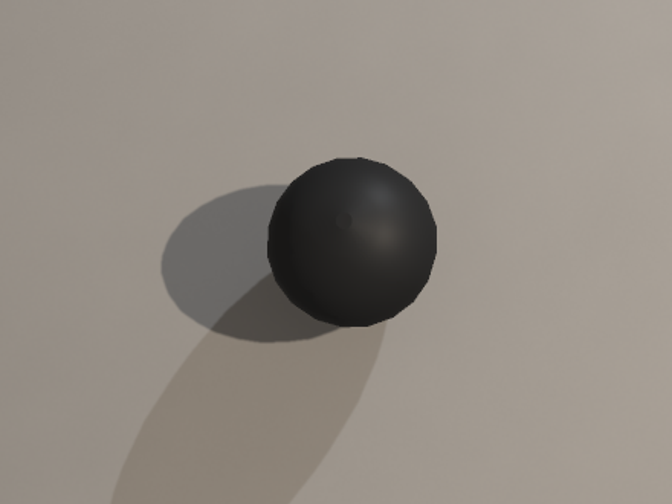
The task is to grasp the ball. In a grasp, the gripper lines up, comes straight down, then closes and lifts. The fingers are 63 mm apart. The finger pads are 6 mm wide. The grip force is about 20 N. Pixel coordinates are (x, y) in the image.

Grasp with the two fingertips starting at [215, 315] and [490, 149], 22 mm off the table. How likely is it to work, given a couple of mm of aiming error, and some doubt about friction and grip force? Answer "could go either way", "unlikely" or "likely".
could go either way
